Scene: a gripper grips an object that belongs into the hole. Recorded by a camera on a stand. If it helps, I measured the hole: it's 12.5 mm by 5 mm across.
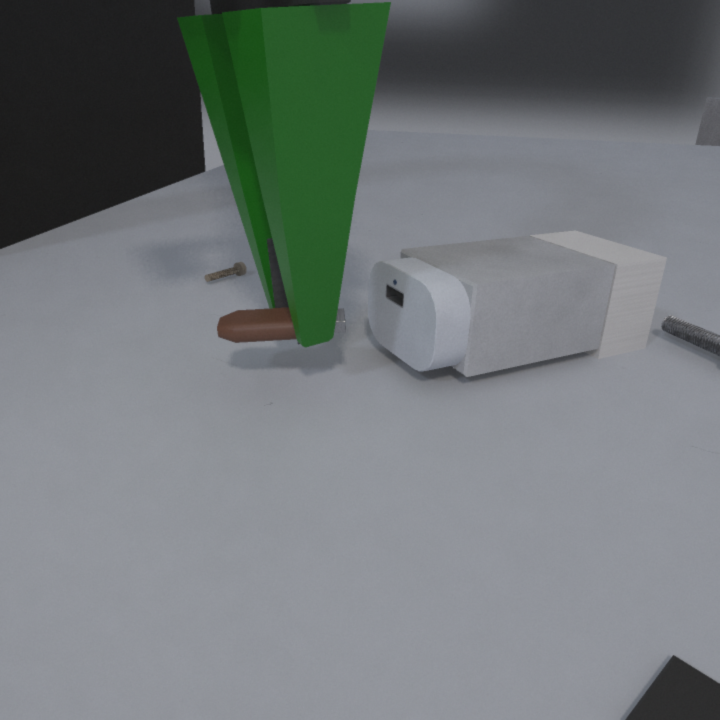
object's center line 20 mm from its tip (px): (288, 323)
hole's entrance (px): (394, 295)
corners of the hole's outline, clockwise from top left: (386, 284), (403, 294), (402, 307), (386, 296)
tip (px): (345, 320)
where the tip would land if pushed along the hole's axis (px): (402, 311)
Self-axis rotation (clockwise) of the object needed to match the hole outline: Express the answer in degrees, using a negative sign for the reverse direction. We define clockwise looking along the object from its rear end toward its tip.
-1
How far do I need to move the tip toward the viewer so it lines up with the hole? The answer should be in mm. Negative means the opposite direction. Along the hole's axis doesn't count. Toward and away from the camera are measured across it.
-4.2
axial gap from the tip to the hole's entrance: 23.9 mm
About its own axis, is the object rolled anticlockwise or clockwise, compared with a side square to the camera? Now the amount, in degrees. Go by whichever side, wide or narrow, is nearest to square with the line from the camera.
23 degrees clockwise
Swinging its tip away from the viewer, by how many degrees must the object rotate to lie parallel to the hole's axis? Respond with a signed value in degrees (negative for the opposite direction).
23
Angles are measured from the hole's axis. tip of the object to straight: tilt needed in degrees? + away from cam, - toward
+23°
